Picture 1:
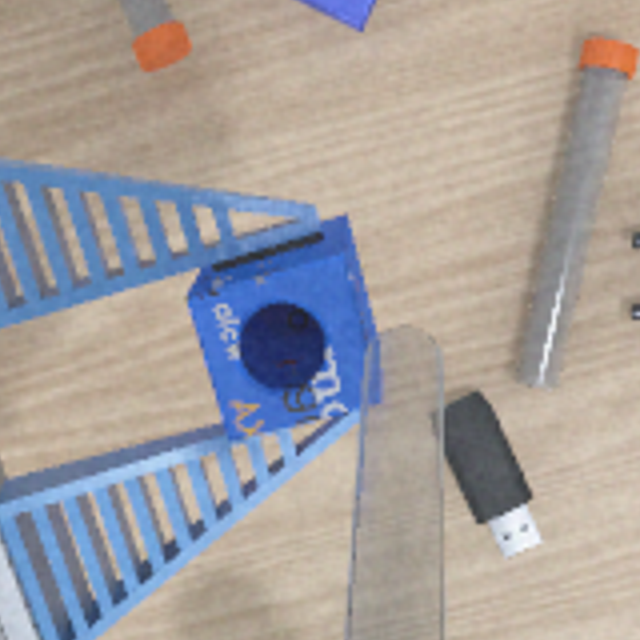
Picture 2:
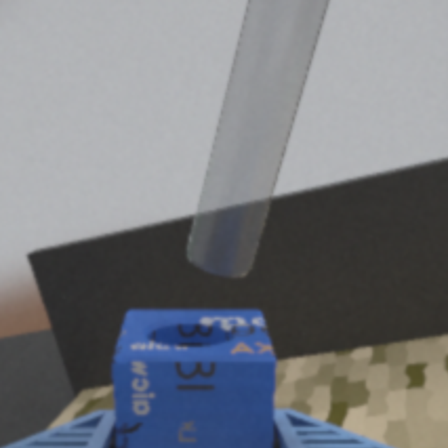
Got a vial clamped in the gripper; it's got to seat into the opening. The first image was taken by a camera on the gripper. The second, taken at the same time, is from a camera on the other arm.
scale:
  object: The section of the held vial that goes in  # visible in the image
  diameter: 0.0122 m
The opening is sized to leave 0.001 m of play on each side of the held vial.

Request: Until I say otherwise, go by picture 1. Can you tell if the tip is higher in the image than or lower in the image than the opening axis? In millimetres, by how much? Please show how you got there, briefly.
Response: Tip at (403, 359), opening at (282, 348)
Gap along the axis ≈ 6.8 mm
Pushed straight in, it lands at (402, 349)
Its miss has a component of 0.3 px toward the bottom of the picture
Scale that way ≈ 6.27 px/mm
Offset = 0.3 / 6.27 = 0.0 mm
So: 0.0 mm
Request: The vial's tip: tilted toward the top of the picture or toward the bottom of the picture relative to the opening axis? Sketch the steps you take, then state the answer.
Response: Tip at (403, 359)
50 mm back along its center line: (397, 546)
If it were straight, that would be at (413, 453)
The difference has a component of 97.9 px toward the bottom of the picture
At about 7.52 px/mm, that's 97.9 / 7.52 = 13.0 mm
Its tail end leans asin(13.0 / 50) = 15° that way, so its tip points toward the top of the picture
So: Up
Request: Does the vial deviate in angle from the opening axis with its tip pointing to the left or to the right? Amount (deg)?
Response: Right, 2 degrees
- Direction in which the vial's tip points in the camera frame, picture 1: [0.06, -0.65, 0.76]
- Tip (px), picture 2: (217, 265)
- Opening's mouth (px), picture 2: (190, 331)
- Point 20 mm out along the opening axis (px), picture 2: (189, 206)
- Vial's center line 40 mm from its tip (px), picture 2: (281, 27)
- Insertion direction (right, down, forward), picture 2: [0.00, 0.91, 0.41]
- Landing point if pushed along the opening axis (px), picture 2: (217, 301)
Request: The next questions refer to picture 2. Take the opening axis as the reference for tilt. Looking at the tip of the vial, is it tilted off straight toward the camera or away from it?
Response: Away
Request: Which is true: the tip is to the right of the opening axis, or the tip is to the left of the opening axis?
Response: Right
